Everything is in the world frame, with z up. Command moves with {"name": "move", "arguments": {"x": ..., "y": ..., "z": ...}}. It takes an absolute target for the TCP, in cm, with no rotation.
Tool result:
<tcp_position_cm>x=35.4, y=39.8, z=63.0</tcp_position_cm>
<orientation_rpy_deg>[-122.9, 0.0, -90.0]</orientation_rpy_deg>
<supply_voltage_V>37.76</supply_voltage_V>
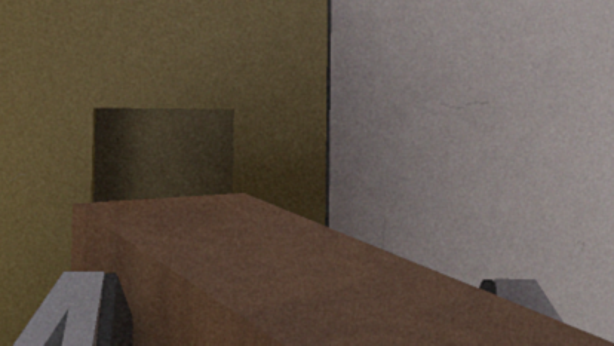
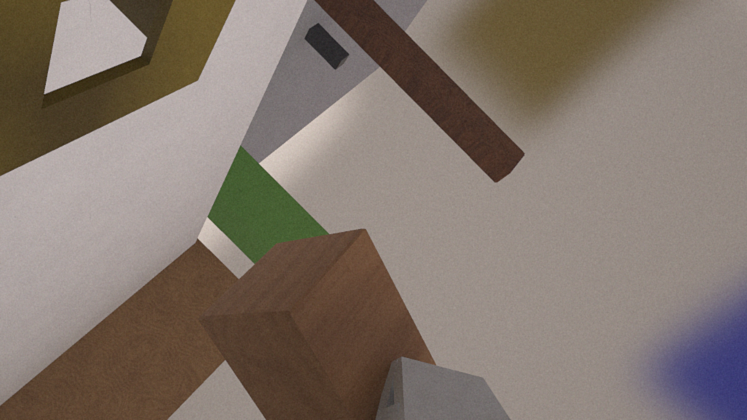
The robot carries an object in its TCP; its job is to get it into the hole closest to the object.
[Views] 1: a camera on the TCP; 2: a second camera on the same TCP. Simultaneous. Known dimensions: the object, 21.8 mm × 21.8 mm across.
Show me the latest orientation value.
[-122.9, 0.0, -90.0]
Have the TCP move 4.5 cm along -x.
{"name": "move", "arguments": {"x": 30.9, "y": 39.8, "z": 63.0}}
